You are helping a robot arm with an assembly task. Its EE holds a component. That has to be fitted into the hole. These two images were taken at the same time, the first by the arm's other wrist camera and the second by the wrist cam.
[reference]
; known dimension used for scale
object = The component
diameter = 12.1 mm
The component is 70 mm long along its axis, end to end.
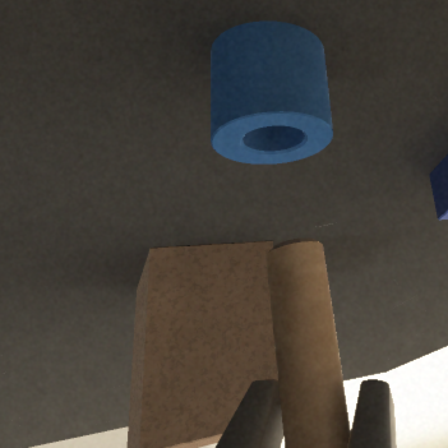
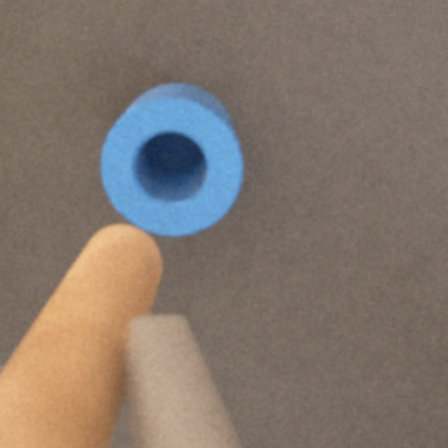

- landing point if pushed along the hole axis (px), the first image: (285, 125)
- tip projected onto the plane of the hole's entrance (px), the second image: (144, 199)
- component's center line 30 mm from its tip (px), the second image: (70, 373)
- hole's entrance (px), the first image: (274, 140)
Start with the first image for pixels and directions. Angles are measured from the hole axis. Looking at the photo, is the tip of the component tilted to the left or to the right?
To the left.
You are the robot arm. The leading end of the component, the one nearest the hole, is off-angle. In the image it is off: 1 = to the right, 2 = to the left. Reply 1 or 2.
2
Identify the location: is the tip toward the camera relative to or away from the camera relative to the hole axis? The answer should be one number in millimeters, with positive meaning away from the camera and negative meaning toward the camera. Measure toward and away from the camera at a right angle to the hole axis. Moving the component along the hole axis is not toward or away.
-8.1
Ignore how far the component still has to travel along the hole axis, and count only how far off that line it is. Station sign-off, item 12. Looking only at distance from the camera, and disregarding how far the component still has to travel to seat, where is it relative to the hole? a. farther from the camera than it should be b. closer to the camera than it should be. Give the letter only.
b
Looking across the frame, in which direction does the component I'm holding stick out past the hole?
To the right.
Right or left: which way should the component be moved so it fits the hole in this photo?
left
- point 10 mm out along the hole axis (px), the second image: (167, 181)
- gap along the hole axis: 30.6 mm
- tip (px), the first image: (294, 245)
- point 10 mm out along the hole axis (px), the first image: (276, 176)
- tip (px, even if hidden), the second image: (124, 259)
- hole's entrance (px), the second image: (170, 168)
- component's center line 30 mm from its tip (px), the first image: (312, 390)
